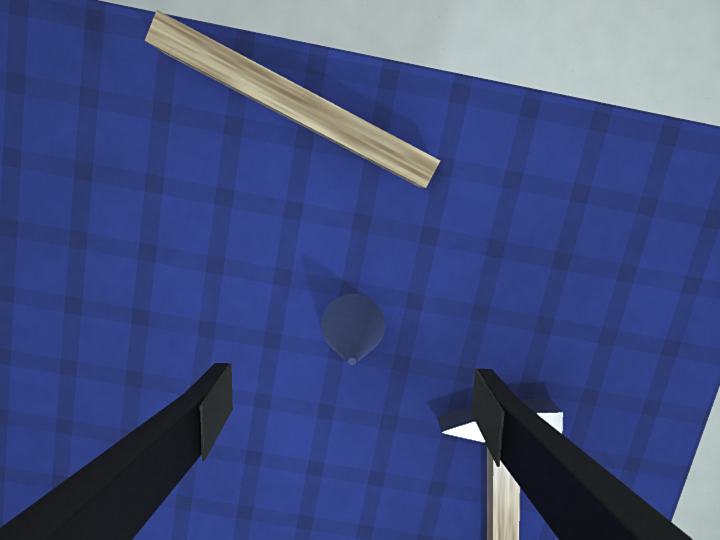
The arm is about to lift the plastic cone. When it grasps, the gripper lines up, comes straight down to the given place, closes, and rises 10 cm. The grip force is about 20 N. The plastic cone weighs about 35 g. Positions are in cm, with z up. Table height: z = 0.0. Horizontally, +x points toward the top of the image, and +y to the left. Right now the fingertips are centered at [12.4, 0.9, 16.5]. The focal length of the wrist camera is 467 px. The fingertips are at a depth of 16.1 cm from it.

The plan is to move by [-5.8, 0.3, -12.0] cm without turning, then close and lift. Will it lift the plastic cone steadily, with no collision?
No
